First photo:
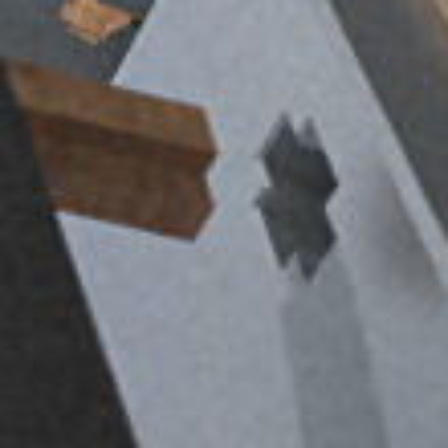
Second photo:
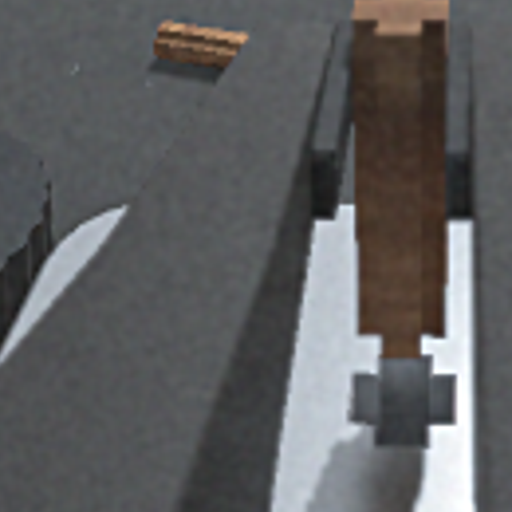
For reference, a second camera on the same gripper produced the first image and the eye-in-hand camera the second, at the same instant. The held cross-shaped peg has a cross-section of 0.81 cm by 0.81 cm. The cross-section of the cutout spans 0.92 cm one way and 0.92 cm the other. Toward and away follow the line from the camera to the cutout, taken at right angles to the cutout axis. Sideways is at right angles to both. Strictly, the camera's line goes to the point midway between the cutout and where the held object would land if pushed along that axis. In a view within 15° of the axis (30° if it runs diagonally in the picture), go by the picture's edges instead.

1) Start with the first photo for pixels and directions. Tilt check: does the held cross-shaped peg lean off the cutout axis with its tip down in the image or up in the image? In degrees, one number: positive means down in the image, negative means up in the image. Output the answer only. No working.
0
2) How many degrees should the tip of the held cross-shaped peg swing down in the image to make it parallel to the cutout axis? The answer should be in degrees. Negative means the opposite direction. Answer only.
0
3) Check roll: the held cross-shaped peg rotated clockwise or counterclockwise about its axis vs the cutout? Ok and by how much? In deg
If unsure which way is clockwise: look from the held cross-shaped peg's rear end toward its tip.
0 degrees
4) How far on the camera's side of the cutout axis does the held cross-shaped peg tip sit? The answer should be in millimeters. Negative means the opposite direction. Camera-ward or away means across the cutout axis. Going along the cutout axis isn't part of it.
0
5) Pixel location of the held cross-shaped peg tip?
[187, 169]
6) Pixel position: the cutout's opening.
[292, 196]
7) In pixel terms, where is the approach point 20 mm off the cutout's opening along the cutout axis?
[33, 131]
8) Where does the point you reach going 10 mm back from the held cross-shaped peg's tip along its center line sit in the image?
[56, 137]
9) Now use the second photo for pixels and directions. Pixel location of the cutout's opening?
[402, 398]
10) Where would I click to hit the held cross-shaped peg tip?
[403, 321]
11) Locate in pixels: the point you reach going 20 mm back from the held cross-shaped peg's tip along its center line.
[401, 123]
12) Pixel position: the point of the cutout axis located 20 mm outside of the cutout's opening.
[402, 206]
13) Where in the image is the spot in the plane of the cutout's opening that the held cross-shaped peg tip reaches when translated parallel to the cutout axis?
[403, 398]
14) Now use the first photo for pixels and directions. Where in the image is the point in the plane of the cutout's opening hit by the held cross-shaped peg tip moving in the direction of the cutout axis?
[293, 196]
